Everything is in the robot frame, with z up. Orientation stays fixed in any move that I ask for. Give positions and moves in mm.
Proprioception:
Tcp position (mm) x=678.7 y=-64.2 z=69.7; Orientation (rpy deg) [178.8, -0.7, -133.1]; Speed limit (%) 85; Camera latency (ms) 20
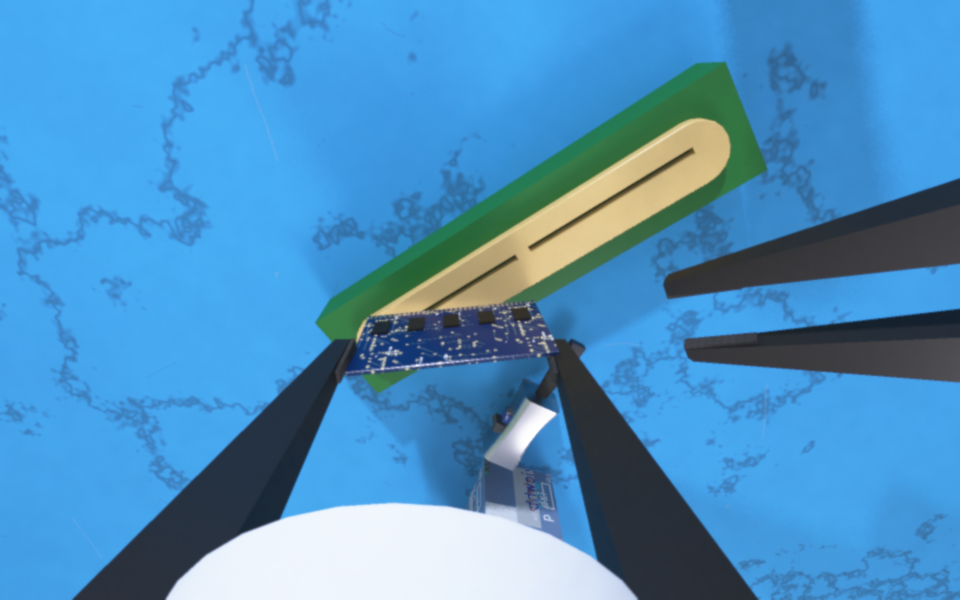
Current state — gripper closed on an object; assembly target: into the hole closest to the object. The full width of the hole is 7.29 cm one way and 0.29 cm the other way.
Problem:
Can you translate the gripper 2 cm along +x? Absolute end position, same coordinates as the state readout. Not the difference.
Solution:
x=698.7 y=-64.2 z=69.7
